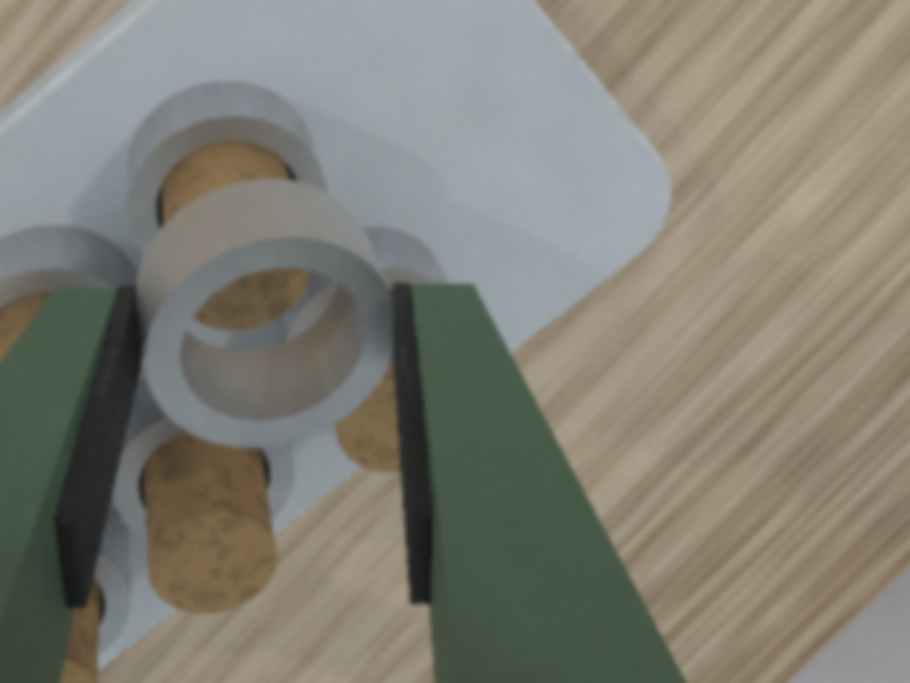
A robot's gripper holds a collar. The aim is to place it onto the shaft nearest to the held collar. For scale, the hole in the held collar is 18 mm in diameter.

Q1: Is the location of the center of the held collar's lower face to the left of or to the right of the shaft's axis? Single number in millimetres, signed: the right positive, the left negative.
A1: 1.4

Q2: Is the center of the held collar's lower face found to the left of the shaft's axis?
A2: No

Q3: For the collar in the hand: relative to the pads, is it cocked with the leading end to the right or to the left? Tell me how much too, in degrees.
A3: Left, 13°

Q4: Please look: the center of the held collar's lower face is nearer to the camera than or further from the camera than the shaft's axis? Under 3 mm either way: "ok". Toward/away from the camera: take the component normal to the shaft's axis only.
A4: Nearer

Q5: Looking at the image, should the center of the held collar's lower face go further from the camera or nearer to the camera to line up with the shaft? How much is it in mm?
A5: Further, 5.2 mm

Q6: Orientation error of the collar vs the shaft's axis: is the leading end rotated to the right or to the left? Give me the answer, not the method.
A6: Left

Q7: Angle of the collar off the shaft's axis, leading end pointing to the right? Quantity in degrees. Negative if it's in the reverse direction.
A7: -3

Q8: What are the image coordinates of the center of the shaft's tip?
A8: (240, 271)

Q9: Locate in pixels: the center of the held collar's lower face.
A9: (255, 280)

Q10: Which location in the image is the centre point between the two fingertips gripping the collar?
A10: (266, 320)

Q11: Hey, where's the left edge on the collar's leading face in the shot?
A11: (138, 308)

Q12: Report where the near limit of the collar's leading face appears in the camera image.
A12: (238, 180)

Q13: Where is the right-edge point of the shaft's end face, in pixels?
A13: (310, 256)

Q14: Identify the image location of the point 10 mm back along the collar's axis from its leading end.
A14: (273, 342)

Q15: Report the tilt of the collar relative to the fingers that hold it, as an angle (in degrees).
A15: 13°

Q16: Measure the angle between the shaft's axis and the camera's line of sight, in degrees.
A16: 34°

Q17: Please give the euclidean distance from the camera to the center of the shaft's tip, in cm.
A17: 14.0 cm

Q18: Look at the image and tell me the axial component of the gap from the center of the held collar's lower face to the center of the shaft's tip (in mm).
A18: 10.0 mm

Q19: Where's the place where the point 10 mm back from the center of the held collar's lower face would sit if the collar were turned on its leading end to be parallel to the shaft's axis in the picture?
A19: (267, 339)
